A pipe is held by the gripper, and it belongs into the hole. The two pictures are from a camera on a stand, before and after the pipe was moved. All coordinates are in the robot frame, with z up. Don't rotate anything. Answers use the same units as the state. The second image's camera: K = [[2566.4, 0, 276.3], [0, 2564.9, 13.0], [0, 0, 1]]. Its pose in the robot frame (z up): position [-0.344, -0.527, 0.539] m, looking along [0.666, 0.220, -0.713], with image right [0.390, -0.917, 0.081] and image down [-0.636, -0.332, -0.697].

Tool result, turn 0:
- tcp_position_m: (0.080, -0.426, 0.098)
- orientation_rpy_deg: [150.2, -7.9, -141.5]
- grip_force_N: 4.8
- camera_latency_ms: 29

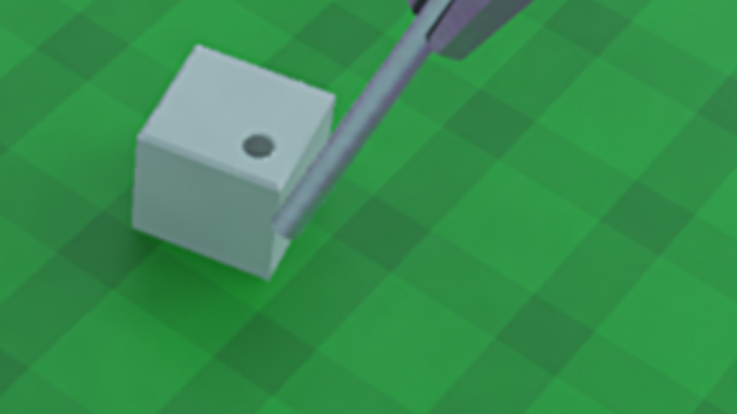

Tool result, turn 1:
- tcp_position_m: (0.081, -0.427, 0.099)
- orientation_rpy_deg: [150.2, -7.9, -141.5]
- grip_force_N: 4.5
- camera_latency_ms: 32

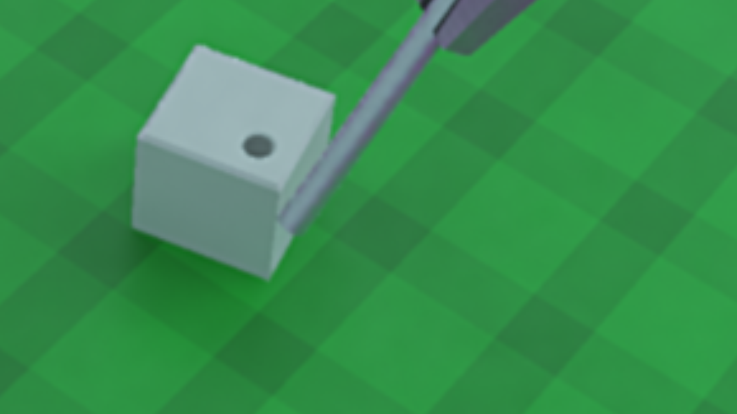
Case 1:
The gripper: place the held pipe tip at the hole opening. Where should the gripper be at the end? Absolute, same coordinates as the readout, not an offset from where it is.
(0.105, -0.408, 0.095)
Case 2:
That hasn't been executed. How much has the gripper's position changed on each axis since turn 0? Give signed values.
(0.001, -0.001, 0.001)
